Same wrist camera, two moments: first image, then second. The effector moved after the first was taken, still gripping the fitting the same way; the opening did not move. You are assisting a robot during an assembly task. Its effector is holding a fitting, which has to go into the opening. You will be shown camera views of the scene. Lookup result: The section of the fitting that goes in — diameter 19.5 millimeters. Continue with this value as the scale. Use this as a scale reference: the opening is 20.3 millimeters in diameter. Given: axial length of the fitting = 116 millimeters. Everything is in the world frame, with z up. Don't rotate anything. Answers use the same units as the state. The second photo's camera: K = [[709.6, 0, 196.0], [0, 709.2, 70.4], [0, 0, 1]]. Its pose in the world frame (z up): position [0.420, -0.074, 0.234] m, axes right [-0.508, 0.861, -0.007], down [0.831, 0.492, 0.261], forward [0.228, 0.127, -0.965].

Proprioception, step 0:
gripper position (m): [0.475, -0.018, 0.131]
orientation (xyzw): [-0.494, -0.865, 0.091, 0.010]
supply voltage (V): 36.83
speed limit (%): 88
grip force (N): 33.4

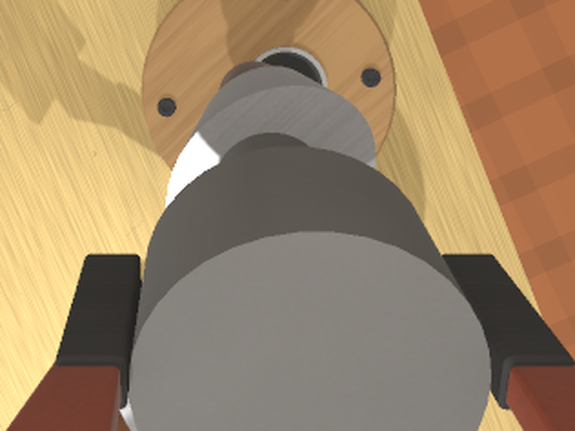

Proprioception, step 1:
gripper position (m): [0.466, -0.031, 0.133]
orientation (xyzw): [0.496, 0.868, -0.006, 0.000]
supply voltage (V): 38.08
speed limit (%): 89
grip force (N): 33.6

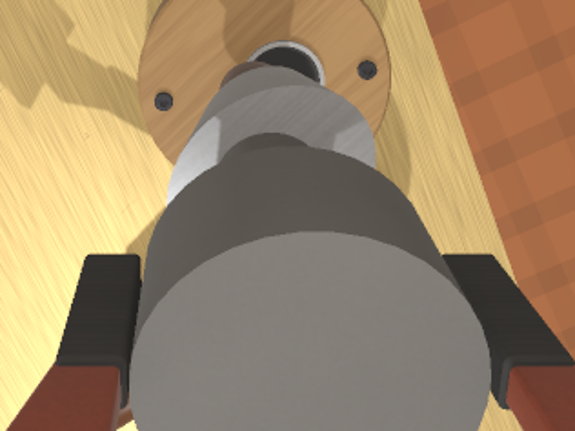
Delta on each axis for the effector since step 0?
[-0.009, -0.013, 0.002]

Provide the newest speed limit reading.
89%
